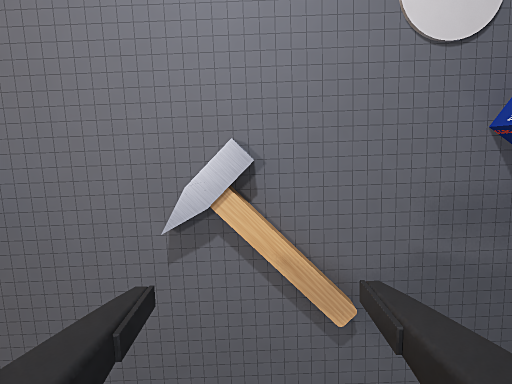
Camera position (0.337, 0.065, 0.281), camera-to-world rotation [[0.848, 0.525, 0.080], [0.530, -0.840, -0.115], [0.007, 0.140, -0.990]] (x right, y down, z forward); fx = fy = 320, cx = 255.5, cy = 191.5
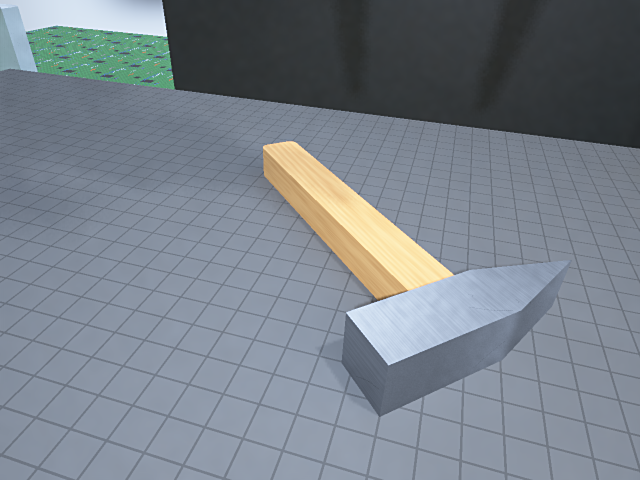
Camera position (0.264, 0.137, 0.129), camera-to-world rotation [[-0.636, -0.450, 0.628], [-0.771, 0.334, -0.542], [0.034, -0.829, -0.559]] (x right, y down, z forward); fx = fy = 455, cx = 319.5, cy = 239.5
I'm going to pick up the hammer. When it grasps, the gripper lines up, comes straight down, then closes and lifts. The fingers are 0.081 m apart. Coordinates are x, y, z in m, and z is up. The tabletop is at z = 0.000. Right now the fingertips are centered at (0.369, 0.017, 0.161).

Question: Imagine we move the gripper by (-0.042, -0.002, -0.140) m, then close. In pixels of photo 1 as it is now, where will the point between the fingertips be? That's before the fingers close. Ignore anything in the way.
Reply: (210, 192)

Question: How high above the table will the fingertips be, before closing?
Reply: 0.021 m

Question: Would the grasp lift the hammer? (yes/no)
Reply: yes

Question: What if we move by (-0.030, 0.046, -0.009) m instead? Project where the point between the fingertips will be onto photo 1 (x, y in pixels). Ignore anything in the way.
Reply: (255, 153)

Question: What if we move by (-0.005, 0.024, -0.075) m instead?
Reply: (270, 203)
